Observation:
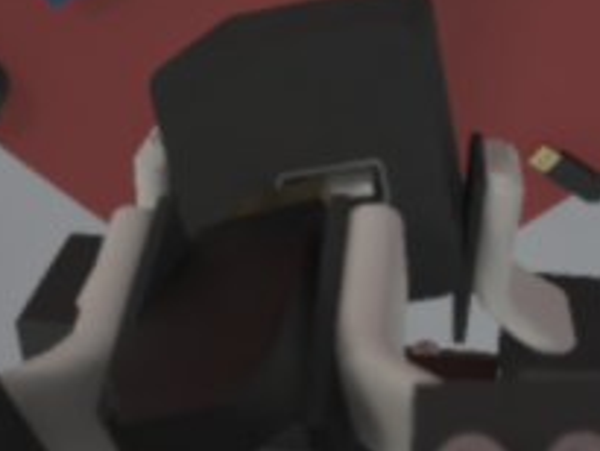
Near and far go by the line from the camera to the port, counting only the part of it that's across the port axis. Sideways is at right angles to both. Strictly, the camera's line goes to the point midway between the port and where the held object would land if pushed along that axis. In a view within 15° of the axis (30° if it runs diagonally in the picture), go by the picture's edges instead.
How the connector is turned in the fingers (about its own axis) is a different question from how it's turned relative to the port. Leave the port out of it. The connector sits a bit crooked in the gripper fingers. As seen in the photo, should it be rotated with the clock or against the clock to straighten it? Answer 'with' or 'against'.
with
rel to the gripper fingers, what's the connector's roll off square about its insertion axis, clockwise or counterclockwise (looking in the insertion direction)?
counterclockwise
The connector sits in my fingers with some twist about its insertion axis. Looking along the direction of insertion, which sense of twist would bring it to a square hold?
Clockwise
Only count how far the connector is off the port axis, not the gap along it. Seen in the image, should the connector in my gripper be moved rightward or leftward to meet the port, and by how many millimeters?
Rightward, 4.7 mm
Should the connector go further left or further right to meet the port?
right
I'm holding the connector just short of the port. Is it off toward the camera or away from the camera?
It's off away from the camera.
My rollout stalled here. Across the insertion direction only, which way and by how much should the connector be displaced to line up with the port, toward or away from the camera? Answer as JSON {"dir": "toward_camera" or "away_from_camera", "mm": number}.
{"dir": "toward_camera", "mm": 3.2}
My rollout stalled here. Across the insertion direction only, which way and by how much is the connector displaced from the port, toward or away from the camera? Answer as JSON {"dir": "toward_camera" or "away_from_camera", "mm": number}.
{"dir": "away_from_camera", "mm": 3.2}
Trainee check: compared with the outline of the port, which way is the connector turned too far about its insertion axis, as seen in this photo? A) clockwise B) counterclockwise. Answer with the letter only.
B
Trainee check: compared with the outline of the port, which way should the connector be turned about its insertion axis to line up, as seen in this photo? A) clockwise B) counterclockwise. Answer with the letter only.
A
